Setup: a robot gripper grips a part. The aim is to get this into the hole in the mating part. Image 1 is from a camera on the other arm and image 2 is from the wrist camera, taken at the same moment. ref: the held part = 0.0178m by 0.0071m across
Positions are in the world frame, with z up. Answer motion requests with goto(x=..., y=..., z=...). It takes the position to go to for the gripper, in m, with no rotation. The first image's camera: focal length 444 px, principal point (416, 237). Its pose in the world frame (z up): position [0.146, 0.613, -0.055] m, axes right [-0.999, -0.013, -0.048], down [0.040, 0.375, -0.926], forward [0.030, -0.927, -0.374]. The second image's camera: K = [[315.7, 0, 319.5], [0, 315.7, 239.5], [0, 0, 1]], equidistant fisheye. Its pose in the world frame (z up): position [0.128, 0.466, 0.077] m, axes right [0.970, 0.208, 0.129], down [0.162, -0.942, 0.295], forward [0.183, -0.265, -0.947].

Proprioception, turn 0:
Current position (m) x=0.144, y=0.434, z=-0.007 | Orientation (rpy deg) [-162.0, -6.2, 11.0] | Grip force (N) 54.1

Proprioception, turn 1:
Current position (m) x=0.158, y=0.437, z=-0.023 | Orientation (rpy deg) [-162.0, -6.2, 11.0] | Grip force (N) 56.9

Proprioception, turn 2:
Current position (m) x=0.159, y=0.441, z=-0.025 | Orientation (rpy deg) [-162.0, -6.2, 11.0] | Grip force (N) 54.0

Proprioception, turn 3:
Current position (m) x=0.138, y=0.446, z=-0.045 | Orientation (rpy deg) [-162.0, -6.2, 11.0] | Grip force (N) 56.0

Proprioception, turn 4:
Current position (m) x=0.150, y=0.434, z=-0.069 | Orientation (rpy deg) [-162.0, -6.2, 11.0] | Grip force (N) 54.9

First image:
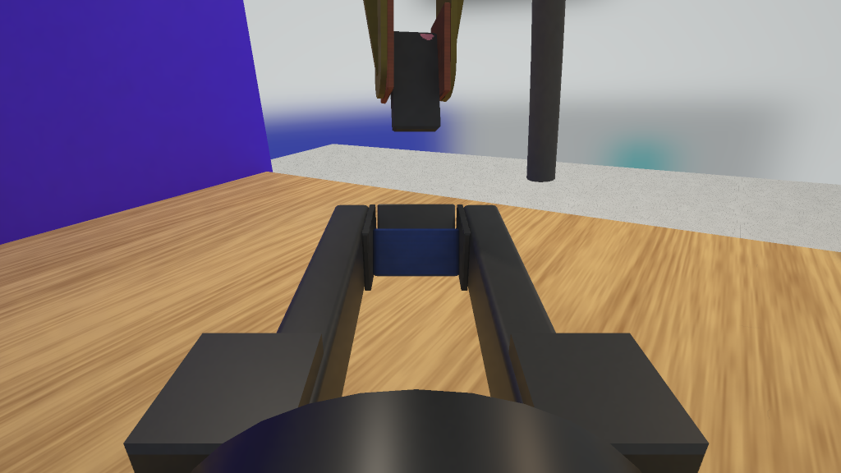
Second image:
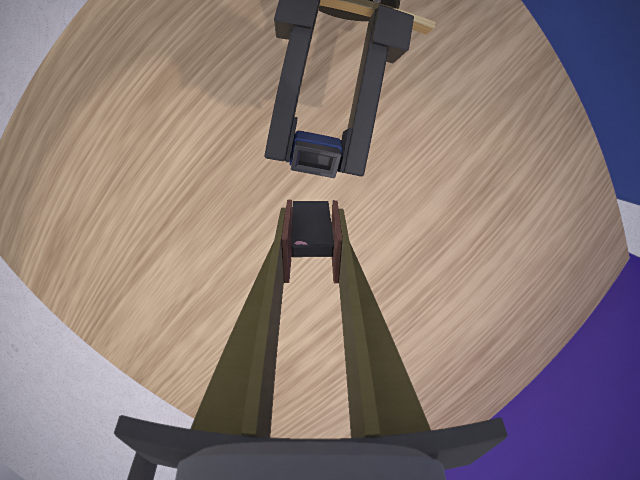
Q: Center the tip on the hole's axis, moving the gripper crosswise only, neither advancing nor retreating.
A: goto(x=0.150, y=0.445, z=-0.065)

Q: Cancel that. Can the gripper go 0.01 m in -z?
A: goto(x=0.150, y=0.434, z=-0.079)

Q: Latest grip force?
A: 54.9 N
